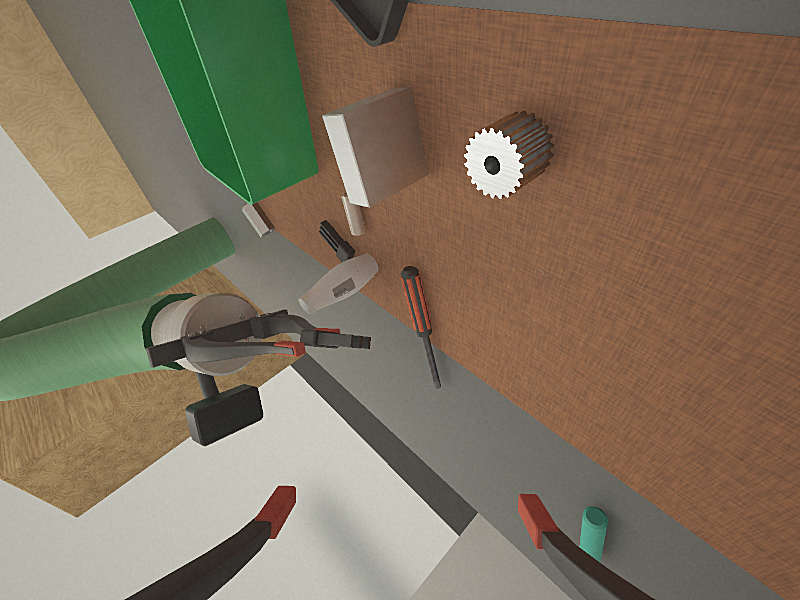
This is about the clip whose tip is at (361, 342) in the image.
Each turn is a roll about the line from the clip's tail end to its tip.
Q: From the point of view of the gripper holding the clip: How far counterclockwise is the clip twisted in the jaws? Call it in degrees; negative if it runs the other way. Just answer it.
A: 22
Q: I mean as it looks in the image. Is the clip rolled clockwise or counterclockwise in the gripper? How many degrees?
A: Clockwise, 22°
